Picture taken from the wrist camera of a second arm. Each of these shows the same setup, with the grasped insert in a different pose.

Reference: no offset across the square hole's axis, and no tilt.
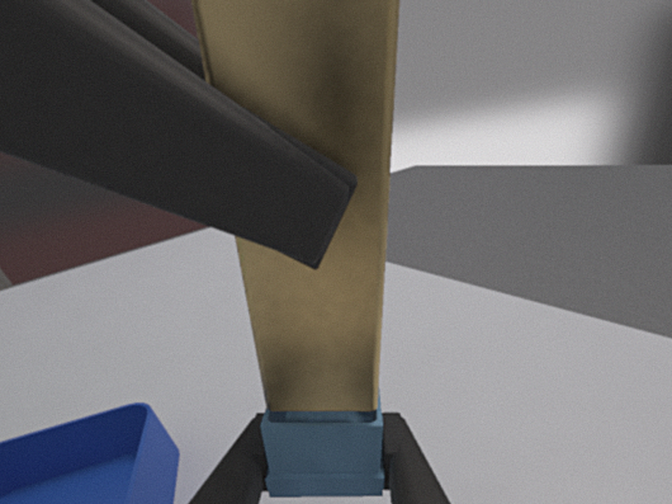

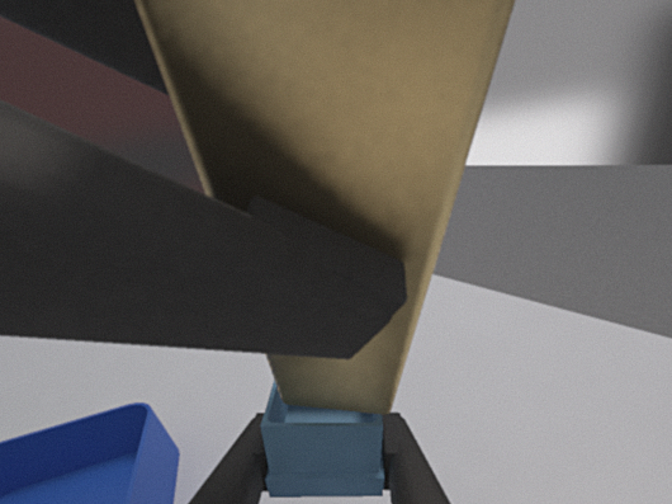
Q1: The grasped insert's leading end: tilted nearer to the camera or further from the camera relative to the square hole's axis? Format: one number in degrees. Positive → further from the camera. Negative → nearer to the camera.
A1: +26

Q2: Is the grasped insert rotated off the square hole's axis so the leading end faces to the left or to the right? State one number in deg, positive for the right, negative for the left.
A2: 0

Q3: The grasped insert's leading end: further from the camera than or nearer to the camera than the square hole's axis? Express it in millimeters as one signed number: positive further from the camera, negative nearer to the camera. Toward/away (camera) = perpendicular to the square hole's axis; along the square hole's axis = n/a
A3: -1

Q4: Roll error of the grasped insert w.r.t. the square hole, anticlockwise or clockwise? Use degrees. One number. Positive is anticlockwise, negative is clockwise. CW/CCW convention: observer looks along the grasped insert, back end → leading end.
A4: -6

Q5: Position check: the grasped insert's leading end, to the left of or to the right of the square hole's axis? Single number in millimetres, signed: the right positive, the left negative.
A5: +6
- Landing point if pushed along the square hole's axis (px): (342, 388)

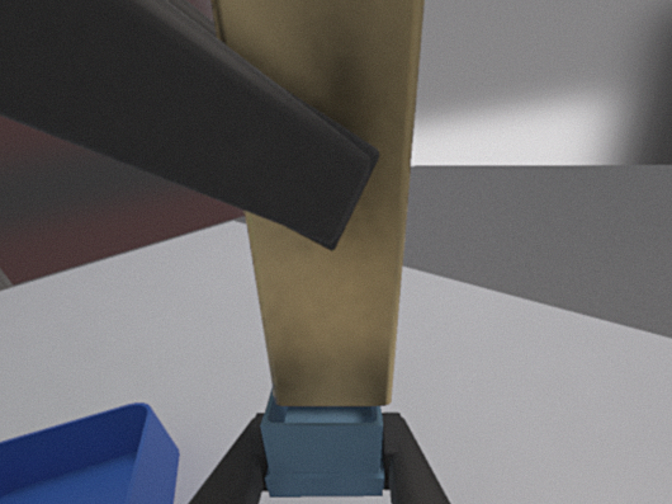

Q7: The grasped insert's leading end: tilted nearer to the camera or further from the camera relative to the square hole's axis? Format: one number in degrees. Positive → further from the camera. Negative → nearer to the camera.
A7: -1

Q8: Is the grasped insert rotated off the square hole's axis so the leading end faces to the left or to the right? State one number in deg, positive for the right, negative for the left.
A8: 0

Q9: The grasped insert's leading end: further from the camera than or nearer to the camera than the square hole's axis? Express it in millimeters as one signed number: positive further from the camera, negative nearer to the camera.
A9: -4

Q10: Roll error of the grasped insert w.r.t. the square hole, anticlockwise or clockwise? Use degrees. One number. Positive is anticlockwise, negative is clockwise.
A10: 0

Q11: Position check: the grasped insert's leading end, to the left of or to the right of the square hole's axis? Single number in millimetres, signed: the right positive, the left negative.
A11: +4
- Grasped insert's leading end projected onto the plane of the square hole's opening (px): (336, 394)

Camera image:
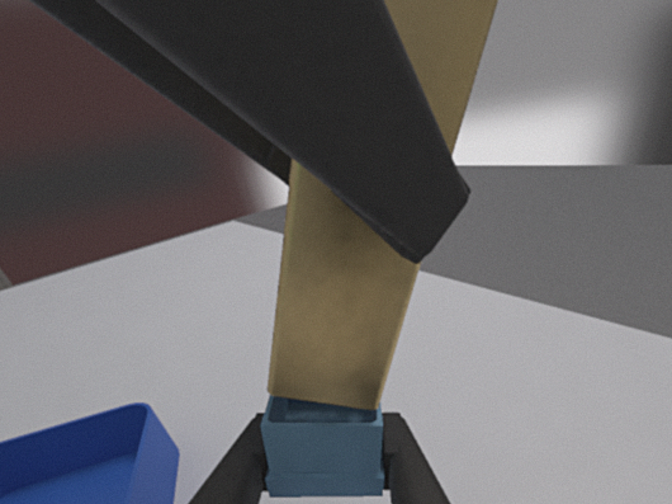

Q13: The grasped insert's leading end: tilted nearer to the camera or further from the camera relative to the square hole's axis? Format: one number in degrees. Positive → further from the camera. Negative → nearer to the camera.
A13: -5

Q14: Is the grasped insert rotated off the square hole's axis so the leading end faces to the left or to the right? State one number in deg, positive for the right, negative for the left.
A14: -12

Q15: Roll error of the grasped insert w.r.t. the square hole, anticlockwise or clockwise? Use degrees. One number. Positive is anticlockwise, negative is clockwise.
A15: +2

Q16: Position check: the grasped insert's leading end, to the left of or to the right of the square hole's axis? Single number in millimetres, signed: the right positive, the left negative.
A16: 0
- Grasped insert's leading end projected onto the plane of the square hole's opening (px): (325, 388)

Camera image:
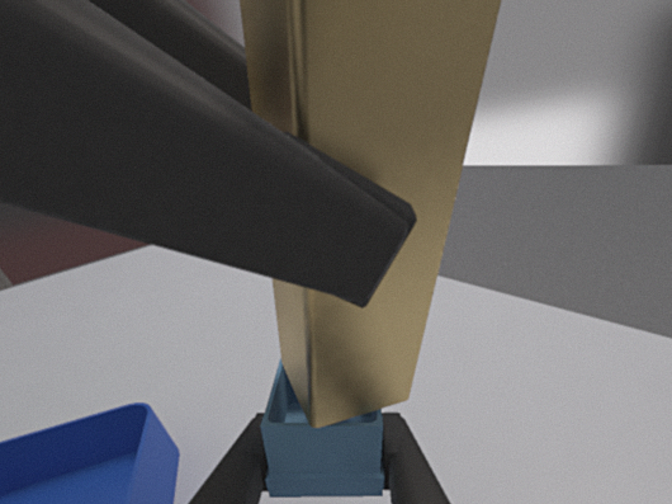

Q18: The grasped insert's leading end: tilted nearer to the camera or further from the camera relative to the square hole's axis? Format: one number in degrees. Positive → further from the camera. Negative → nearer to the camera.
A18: +8

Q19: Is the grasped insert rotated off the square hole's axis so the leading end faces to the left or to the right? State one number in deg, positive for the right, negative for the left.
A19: -2

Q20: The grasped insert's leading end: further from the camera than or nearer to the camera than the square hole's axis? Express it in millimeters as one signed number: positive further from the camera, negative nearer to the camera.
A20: -1

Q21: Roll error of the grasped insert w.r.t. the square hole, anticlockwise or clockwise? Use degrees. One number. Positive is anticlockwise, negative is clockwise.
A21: +23

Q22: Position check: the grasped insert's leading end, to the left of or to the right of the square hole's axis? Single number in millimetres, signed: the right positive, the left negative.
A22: +6
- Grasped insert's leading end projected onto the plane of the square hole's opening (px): (343, 389)

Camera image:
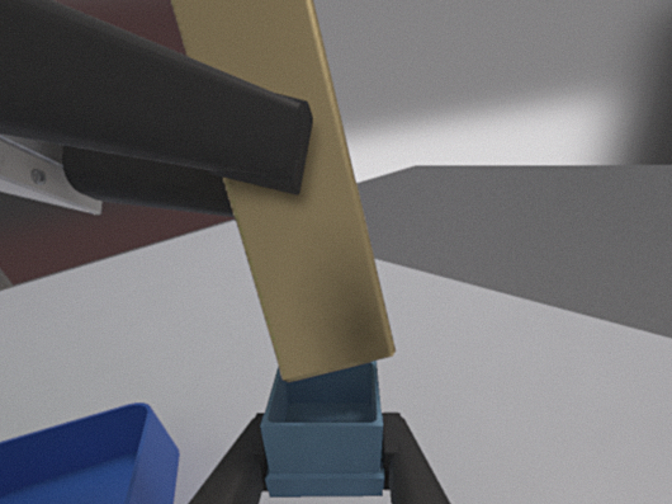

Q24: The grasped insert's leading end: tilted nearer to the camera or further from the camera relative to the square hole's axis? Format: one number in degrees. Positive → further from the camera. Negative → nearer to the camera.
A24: -28

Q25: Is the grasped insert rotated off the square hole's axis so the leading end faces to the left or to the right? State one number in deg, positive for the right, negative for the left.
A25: +13

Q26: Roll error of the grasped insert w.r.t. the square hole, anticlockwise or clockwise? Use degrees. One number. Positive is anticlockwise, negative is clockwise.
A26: 0

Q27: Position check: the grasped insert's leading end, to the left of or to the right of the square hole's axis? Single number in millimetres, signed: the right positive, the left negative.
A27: +7
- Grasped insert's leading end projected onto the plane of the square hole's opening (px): (344, 388)

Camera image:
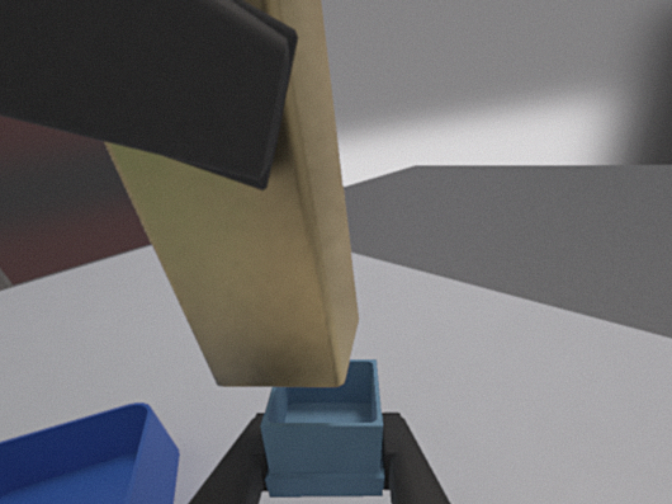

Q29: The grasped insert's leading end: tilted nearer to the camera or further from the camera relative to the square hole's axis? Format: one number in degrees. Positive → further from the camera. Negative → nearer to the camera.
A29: +2

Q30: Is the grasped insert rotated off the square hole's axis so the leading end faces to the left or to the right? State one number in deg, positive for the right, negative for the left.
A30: +7

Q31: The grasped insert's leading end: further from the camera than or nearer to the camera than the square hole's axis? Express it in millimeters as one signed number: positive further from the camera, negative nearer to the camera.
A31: -9

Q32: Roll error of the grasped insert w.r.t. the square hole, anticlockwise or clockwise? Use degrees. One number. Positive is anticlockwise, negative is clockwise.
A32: -8

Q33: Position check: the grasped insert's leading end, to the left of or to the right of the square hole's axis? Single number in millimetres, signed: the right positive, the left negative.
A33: -9
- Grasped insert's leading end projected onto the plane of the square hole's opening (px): (301, 408)

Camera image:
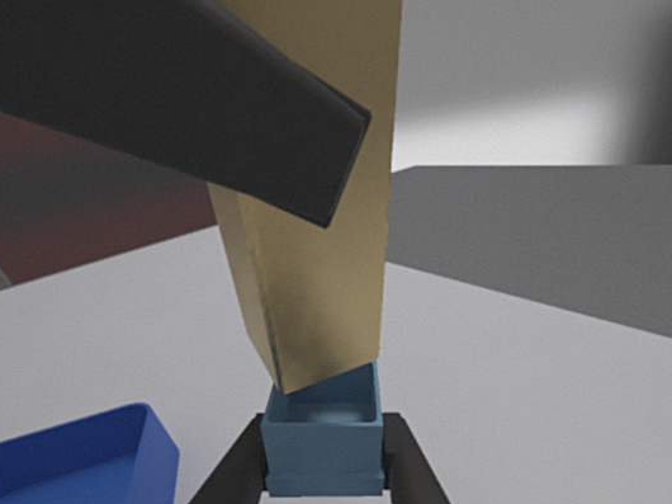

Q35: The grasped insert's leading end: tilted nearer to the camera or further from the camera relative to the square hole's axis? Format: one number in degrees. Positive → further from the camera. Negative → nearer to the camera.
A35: +9

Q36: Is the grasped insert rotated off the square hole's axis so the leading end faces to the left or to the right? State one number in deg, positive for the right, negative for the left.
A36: +1

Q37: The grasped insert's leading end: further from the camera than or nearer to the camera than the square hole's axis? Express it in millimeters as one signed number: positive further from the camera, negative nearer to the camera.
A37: +6

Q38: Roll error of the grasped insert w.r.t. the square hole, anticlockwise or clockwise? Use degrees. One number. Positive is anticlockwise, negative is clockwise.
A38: +29

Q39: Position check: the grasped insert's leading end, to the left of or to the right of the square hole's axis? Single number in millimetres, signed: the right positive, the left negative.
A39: -4
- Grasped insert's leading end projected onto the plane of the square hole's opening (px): (314, 379)
